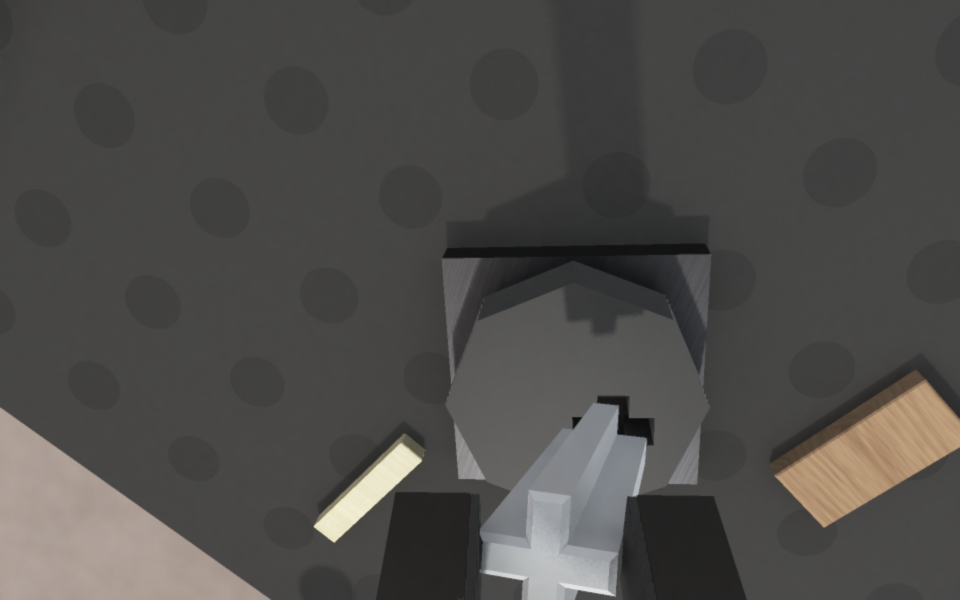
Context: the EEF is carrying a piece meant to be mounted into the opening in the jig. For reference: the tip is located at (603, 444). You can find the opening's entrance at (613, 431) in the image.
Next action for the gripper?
Tilt the piece's tail end 7° right and 21° farther from the camera, pivoting on its tip. Roll it 3° counterclockwise, as seen from its tail end. Shift the piece 3.1 mm right and 15.8 mm farther from the camera. Then slide it straight in.

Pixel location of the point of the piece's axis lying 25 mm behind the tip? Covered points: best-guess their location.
(593, 466)

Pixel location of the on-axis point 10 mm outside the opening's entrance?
(614, 448)

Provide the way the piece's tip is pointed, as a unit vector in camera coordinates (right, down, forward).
[0.27, -0.03, 0.96]

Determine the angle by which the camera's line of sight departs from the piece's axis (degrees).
14

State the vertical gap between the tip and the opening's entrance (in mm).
32.6

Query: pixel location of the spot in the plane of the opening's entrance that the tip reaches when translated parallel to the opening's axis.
(599, 389)

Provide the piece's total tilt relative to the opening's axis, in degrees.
22
